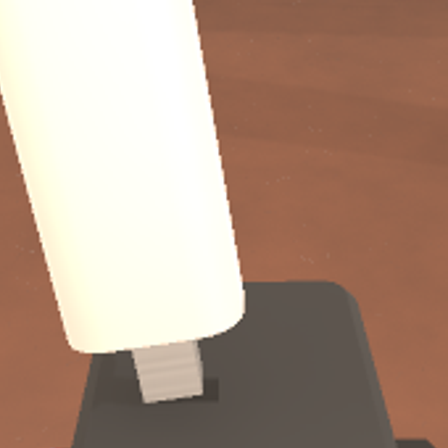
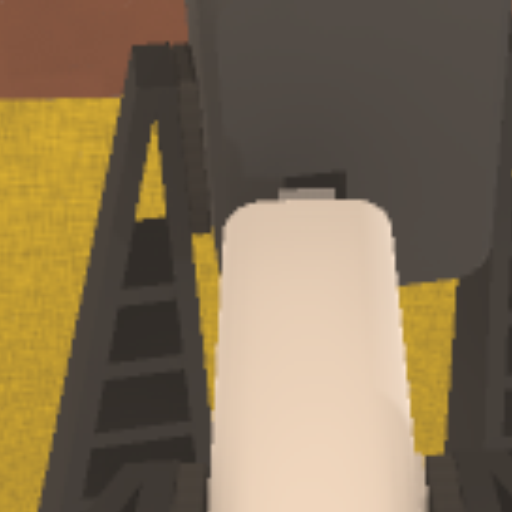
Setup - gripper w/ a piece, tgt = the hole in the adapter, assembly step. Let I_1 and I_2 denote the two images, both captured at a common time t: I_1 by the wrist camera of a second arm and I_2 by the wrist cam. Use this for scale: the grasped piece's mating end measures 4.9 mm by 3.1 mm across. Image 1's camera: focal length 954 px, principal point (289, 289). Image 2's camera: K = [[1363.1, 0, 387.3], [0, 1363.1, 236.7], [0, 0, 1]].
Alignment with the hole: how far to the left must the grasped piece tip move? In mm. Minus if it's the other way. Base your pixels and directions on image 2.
-1
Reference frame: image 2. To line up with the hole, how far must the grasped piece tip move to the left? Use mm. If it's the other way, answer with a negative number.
-1
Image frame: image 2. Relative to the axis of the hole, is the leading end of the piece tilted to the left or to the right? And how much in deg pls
8 degrees right
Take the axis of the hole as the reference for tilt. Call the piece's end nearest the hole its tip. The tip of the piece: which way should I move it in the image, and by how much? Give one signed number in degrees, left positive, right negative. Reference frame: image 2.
8°
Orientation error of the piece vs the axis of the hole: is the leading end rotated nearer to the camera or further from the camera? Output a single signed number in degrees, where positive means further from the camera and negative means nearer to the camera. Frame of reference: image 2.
4
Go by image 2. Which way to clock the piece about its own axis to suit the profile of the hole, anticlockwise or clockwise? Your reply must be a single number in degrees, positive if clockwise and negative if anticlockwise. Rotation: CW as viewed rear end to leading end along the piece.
0
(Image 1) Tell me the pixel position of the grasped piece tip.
(174, 389)
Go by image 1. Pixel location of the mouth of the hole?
(186, 390)
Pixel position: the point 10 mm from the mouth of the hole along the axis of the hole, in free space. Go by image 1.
(180, 286)
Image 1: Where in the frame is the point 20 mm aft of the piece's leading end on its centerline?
(125, 164)
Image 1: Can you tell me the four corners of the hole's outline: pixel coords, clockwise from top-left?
(154, 379), (218, 377), (218, 401), (152, 403)
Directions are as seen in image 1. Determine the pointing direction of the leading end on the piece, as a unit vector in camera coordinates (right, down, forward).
[0.14, 0.90, 0.42]
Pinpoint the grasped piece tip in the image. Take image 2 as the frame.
(307, 202)
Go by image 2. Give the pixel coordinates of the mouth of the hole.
(316, 190)
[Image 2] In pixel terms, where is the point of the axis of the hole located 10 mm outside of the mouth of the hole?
(335, 264)
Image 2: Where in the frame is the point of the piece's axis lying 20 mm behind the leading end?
(311, 355)
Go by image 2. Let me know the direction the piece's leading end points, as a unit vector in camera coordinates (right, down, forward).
[-0.06, -0.61, 0.79]
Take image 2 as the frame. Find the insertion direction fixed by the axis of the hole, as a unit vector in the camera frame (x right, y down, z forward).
[-0.20, -0.64, 0.74]
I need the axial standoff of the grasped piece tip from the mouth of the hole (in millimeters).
1
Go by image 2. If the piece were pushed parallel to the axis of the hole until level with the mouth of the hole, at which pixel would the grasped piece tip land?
(306, 198)
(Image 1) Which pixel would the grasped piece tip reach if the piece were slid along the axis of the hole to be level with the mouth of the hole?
(175, 395)
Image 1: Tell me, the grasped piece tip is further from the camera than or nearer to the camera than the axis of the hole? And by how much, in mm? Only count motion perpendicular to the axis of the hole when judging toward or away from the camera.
1 mm nearer
